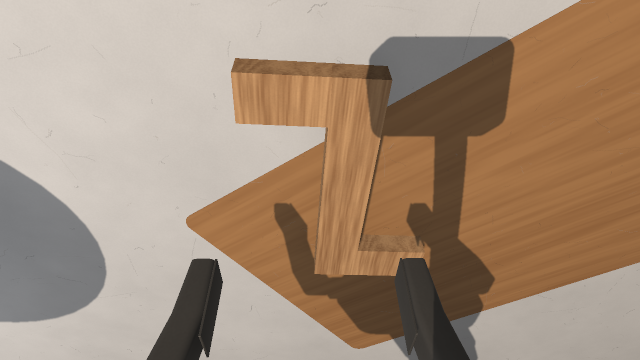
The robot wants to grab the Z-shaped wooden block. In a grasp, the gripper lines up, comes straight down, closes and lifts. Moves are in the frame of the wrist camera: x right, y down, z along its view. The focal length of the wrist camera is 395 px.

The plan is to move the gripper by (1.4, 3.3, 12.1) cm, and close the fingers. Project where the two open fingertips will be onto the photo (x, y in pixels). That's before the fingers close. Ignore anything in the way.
(285, 278) and (382, 278)

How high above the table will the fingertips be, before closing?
0.5 cm

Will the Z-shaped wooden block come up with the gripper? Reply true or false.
false

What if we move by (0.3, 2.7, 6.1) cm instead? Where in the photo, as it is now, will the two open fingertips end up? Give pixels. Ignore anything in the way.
(255, 295) and (380, 294)

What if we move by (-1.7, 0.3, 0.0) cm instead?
(173, 279) and (350, 278)
